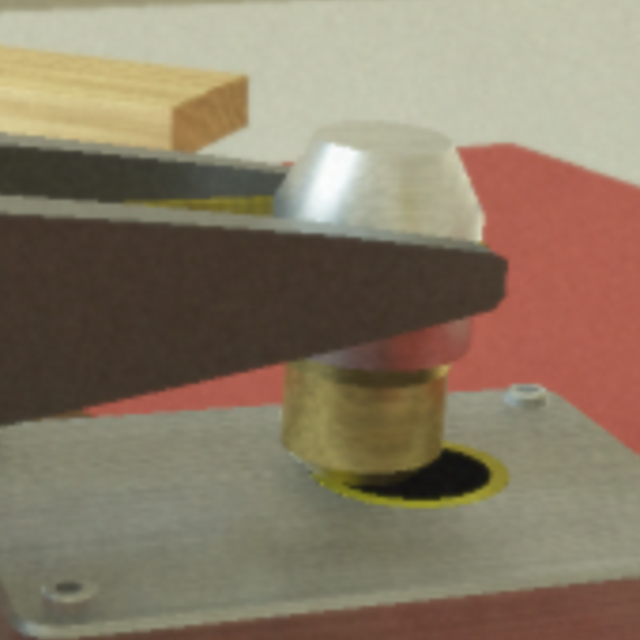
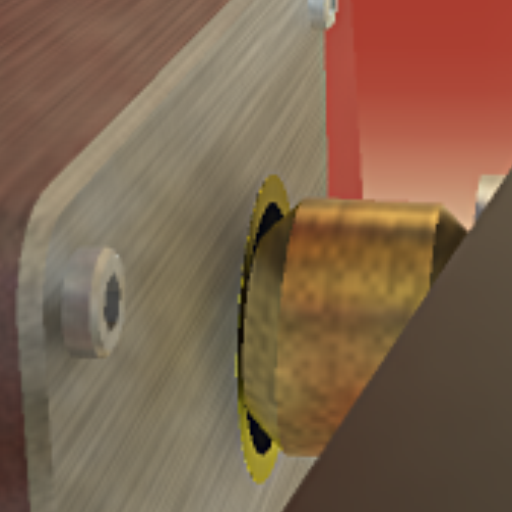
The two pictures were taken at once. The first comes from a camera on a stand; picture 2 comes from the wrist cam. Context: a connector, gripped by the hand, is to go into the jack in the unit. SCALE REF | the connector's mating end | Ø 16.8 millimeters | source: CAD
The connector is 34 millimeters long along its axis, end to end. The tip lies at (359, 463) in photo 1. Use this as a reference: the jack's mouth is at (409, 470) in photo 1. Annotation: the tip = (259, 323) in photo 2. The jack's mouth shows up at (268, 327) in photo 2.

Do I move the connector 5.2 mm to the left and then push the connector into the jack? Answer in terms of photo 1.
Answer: No. That move goes the wrong way. Shift the connector 5.2 mm to the right. Then guide it straight in.

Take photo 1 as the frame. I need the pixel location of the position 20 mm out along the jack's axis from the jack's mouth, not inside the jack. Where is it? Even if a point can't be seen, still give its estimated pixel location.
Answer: (420, 284)

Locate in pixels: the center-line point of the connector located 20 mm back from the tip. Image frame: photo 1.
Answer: (373, 279)

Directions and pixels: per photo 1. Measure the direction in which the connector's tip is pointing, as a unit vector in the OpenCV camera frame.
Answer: [-0.09, 0.92, 0.38]

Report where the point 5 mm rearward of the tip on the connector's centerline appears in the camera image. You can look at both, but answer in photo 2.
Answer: (336, 326)

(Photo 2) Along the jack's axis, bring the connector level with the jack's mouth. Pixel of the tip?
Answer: (254, 323)

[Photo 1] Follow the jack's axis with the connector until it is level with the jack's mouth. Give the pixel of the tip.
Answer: (359, 467)
